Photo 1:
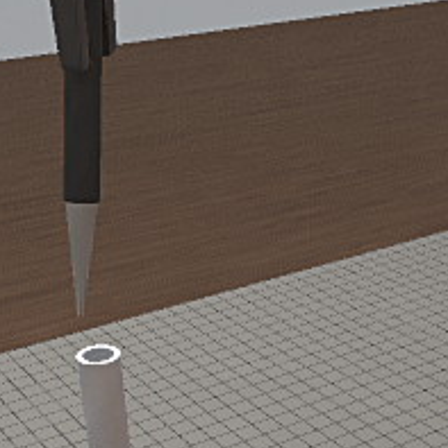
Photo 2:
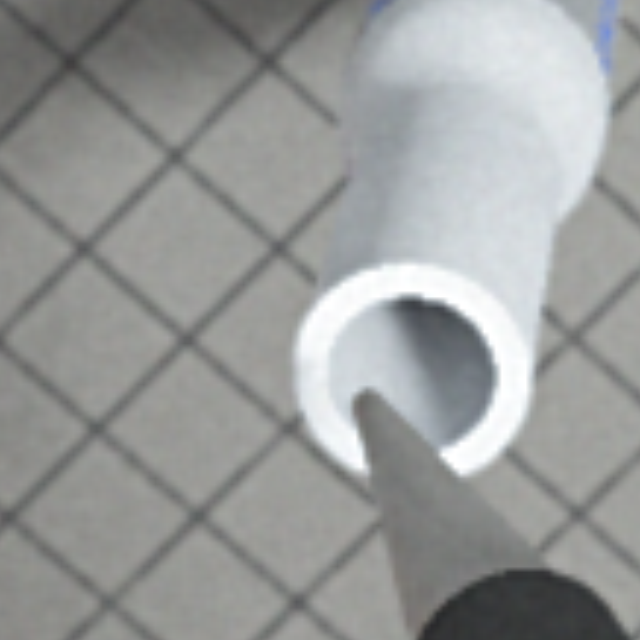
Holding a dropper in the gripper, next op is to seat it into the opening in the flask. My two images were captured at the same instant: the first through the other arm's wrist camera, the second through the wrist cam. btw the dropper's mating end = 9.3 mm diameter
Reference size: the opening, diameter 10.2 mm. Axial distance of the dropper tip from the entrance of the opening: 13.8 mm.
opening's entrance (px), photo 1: [98, 354]
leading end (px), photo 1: [80, 315]
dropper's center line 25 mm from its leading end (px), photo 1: [81, 232]
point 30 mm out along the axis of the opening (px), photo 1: [87, 265]
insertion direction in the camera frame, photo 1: [0.02, 0.85, 0.52]
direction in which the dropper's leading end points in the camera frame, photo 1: [-0.06, 0.97, 0.25]
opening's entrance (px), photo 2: [412, 375]
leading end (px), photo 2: [367, 403]
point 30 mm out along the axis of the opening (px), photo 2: [363, 586]
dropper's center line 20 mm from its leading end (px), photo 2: [448, 548]
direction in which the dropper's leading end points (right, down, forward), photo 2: [-0.30, -0.37, 0.88]
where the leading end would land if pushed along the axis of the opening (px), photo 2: [389, 315]
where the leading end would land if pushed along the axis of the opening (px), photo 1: [85, 355]
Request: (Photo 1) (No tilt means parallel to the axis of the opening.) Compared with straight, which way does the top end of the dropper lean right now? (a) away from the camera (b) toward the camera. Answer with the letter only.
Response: a
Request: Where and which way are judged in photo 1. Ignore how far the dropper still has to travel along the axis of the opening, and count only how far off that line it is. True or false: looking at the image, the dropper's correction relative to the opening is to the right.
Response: True
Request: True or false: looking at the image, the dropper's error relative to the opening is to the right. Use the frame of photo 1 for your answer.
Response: False
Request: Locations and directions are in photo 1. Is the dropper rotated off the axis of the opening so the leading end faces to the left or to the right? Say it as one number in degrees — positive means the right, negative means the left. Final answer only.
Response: -7.6
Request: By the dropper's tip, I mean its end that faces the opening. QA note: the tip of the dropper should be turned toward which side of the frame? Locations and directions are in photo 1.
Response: Right
